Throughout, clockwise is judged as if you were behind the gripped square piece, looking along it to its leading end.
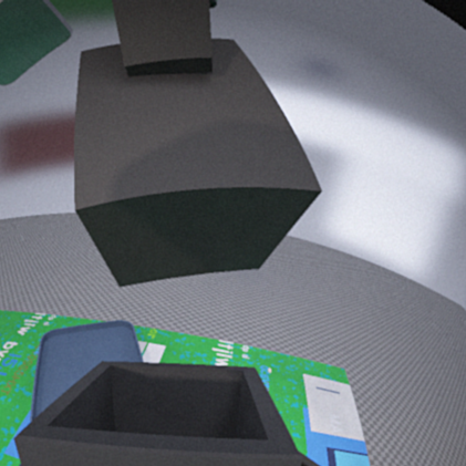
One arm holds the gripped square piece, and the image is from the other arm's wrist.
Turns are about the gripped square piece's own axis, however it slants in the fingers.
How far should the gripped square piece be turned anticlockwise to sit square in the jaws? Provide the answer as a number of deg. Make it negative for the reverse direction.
-10

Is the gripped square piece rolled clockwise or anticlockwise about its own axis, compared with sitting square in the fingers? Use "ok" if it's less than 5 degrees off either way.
anticlockwise
